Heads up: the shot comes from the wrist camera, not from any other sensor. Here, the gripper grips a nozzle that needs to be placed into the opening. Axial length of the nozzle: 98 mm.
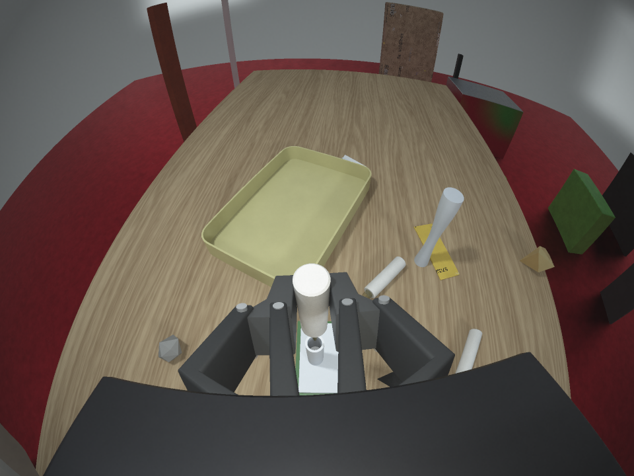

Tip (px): (315,339)
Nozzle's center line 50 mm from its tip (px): (313,316)
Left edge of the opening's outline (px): (307,343)
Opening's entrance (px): (314,343)
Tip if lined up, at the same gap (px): (314,339)
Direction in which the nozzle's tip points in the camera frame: [0.01, 0.61, 0.79]

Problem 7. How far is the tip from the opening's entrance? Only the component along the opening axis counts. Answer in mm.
Can't tell exactly from this far: roughly 0 to 18 mm. A closer look would help.

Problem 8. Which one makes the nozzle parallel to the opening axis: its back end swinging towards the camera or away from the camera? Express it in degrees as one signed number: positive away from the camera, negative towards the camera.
0.0

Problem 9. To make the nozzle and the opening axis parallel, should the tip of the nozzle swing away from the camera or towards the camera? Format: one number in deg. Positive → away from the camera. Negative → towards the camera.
0.0
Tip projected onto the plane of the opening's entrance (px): (315,343)
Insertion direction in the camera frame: [0.01, 0.61, 0.79]
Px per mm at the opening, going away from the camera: 1.2
